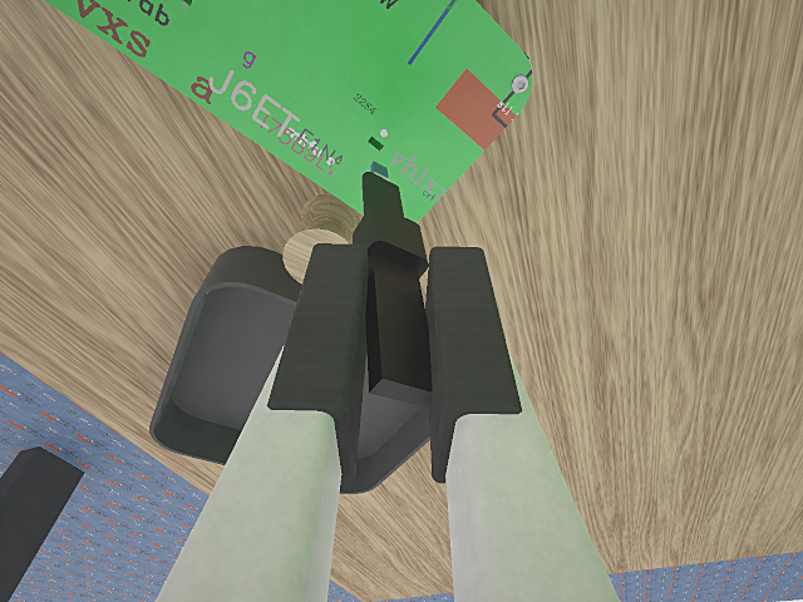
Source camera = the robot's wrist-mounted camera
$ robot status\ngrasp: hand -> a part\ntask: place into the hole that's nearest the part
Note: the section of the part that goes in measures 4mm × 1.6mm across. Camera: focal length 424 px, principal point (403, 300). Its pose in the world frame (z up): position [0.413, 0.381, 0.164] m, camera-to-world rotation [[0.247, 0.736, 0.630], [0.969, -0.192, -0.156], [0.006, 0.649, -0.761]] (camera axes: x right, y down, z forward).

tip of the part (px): (378, 166)
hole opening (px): (375, 143)
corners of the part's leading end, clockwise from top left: (373, 160), (387, 167), (383, 172), (370, 165)
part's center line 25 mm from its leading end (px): (385, 221)
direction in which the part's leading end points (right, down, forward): [-0.10, -0.70, 0.71]
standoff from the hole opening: 15 mm
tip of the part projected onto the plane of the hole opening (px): (380, 145)
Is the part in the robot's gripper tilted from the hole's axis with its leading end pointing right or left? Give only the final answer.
left
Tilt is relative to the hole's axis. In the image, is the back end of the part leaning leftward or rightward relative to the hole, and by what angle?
Rightward, 5.8°
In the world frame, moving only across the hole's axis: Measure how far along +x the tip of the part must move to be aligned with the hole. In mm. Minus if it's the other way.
-1
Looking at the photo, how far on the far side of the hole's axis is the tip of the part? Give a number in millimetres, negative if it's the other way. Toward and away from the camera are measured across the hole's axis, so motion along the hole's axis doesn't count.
0
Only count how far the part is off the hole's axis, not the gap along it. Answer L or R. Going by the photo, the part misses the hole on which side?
R
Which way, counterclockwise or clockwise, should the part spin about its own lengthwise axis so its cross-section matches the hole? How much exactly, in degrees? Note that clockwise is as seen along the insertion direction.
6.9° clockwise
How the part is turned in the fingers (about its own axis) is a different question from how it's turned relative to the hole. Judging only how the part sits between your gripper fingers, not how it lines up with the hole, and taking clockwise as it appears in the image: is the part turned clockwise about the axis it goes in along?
Yes
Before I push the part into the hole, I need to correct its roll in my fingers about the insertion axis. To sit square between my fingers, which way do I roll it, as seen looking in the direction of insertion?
Counterclockwise
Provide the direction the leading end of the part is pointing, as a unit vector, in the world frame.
[-0.09, -0.07, -0.99]
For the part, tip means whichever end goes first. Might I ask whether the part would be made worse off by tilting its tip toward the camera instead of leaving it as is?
Yes
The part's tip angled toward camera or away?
toward
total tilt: 6.6°
